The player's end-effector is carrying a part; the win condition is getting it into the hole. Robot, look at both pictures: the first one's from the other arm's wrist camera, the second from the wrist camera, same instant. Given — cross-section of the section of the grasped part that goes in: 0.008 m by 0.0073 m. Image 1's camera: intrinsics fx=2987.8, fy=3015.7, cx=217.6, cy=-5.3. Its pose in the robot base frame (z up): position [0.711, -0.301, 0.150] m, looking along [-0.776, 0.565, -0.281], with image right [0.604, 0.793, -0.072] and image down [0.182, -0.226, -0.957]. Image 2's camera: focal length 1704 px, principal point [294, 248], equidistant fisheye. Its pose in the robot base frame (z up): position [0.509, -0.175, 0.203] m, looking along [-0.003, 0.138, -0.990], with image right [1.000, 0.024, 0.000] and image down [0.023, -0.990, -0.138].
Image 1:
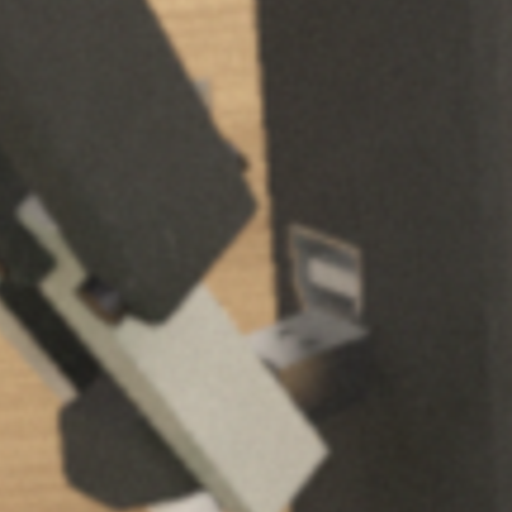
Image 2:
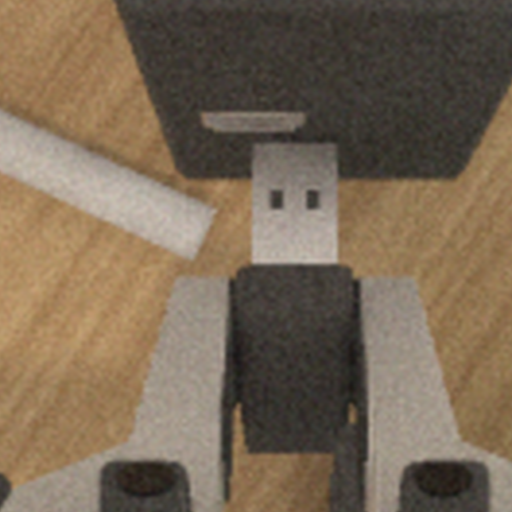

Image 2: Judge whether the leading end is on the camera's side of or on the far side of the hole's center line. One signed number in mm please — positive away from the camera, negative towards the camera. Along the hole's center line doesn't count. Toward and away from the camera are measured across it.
5.9
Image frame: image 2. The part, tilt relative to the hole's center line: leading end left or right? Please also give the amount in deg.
0°
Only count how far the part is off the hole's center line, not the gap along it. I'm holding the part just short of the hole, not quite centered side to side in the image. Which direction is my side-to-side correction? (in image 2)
Leftward.
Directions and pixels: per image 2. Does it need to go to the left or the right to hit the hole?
left
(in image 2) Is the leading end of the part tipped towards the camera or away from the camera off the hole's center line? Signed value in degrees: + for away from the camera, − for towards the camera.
0
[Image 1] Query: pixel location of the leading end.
[346, 356]
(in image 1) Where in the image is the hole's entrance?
[326, 281]
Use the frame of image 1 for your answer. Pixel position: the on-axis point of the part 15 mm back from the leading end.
[221, 406]
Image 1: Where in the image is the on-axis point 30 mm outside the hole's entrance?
[68, 379]
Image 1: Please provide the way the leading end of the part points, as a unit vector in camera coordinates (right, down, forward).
[0.78, -0.23, 0.58]
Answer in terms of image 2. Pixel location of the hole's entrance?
[253, 122]
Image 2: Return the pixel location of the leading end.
[294, 149]
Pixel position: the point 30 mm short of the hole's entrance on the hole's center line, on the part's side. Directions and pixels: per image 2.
[252, 439]
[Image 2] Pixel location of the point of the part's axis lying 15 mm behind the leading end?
[294, 301]
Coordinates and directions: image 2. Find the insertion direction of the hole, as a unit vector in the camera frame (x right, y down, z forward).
[0.00, -0.99, 0.14]
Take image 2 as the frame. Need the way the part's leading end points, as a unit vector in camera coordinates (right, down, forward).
[0.00, -0.99, 0.14]
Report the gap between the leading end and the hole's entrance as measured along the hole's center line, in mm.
1.4
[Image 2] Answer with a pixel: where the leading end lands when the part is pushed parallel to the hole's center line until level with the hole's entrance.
[294, 135]
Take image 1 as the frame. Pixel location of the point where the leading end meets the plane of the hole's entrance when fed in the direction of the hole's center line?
[357, 351]
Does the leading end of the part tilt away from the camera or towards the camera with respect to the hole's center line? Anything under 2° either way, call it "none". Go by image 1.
none
